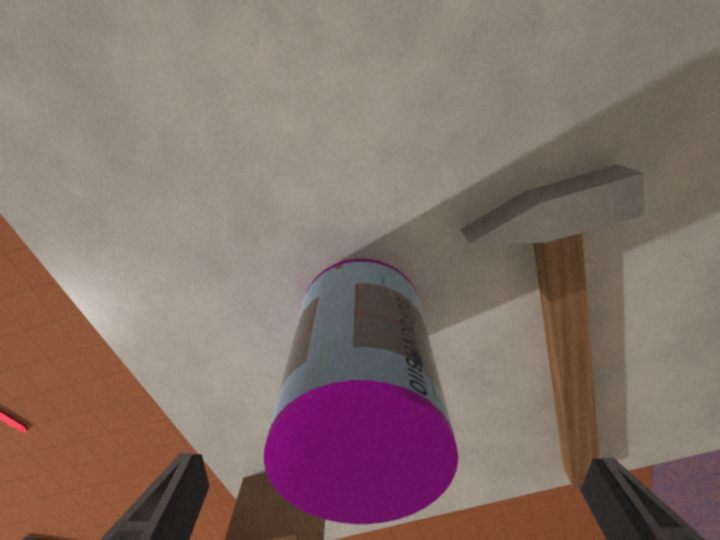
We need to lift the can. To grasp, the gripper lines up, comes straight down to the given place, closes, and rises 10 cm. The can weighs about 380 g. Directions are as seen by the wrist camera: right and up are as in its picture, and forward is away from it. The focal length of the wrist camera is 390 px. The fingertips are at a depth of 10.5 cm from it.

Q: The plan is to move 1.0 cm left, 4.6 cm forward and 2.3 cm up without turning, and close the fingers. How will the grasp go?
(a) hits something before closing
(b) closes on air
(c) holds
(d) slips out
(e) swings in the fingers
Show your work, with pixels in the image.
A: Open fingertips: [227, 350] and [490, 353]
Their height above the table: 8.9 cm
Way in: clear.
The fingers overlap it by 2.1 cm from their tips.
They meet a corner or a slope.
That's too steep for friction to hold.
Answer: d

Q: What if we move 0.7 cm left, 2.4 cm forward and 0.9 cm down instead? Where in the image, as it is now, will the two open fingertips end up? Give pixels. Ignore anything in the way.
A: [214, 460] and [521, 463]
